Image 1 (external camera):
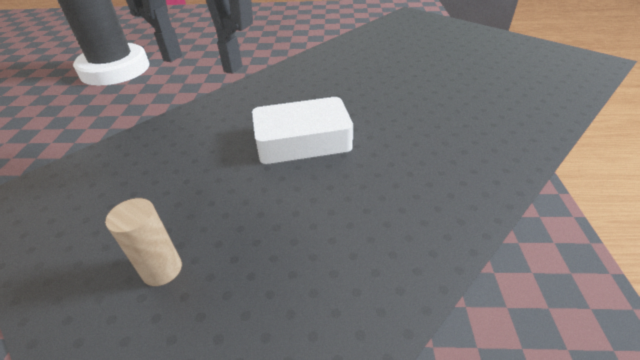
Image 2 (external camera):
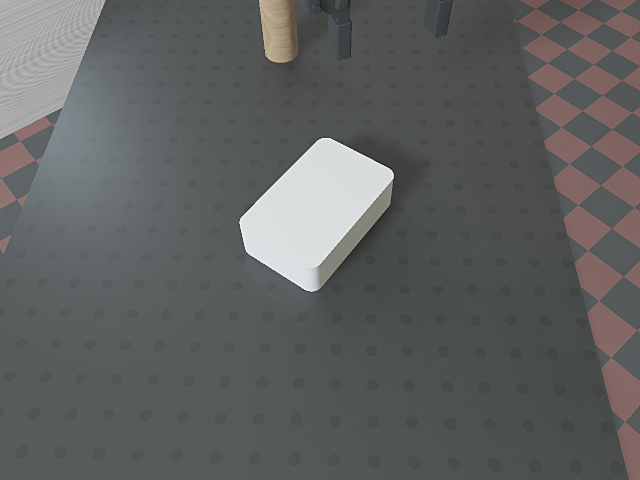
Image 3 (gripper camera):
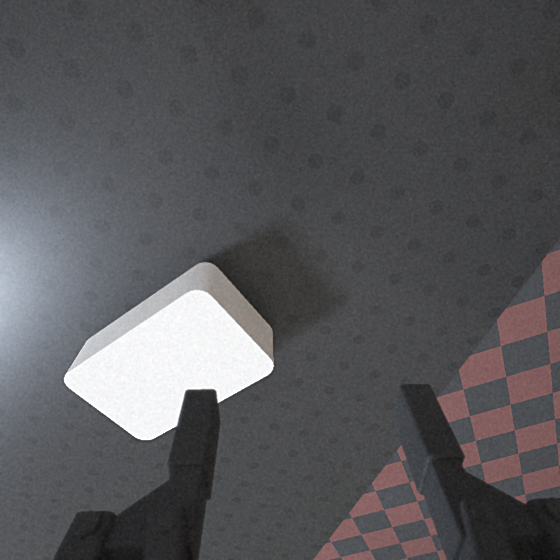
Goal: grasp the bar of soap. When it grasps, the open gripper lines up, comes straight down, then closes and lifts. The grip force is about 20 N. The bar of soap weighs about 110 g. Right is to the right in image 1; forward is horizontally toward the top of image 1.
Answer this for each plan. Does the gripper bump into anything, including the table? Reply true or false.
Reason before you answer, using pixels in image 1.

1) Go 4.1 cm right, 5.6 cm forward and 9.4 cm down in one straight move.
Path of the gripper's tip: (202, 63) to (273, 121)
Height above the table: 9.2 cm to -0.1 cm
After 8.2 cm, a finger hits the bar of soap at (276, 116).
Answer: true
